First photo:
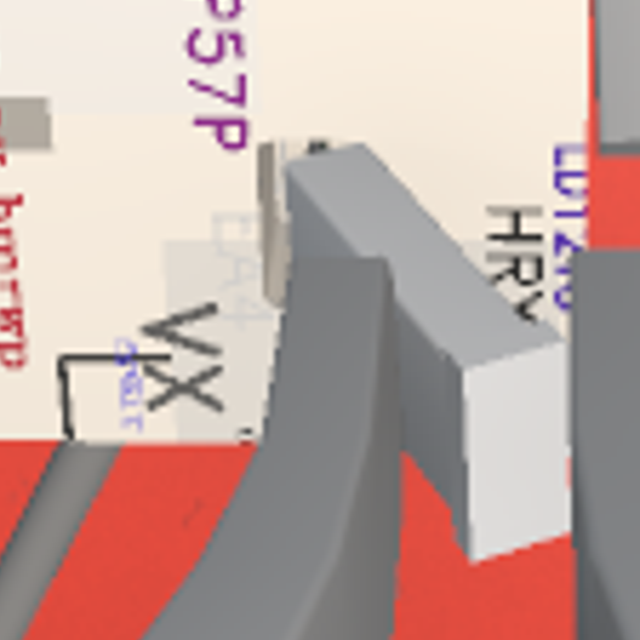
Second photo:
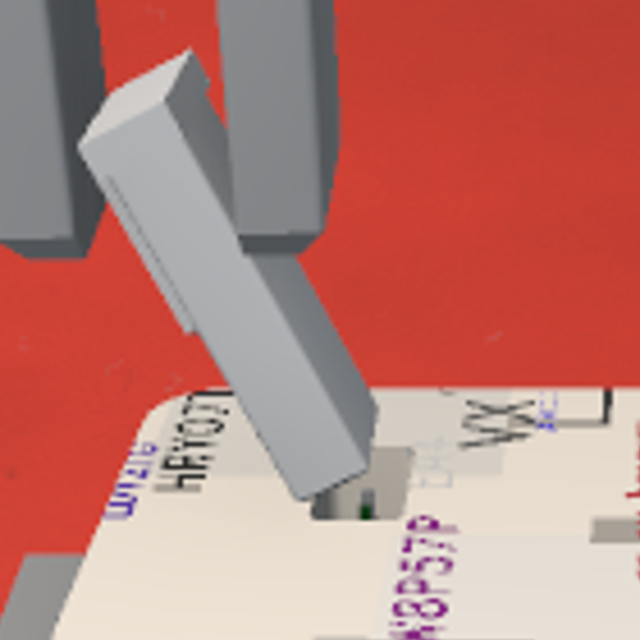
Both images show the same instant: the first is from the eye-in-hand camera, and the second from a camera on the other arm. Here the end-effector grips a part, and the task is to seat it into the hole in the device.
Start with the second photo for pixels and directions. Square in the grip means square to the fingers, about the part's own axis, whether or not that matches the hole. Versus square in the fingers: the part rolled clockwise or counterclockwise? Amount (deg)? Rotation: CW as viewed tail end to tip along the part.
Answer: 0.5 degrees clockwise
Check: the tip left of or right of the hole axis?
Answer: Left
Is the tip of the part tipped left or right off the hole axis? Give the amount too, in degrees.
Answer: 25.6 degrees right
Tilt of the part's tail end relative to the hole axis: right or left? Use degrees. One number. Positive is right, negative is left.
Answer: -25.6
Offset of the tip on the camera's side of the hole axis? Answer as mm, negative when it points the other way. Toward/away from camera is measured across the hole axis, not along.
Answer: 0.9
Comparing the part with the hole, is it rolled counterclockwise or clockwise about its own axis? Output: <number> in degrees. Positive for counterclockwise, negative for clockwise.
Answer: 2.0
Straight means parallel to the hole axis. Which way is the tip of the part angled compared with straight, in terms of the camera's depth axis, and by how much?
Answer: Toward the camera, 4.5°
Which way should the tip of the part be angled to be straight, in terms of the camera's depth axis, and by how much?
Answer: Away from the camera, 4.5°
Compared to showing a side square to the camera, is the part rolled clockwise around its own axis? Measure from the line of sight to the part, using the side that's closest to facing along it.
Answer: Yes
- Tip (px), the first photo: (329, 226)
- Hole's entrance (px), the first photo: (310, 226)
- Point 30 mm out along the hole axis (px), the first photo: (264, 574)
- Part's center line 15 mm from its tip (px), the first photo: (453, 375)
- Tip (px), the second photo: (340, 457)
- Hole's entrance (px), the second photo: (363, 482)
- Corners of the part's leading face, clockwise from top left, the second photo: (312, 442), (381, 409), (371, 473), (297, 507)
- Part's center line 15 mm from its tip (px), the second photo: (204, 216)
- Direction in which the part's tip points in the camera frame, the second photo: [0.47, 0.78, 0.42]
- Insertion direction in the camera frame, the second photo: [0.04, 0.85, 0.53]
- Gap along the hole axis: 2.0 mm
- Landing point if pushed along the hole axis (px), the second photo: (342, 490)
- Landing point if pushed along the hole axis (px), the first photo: (331, 207)
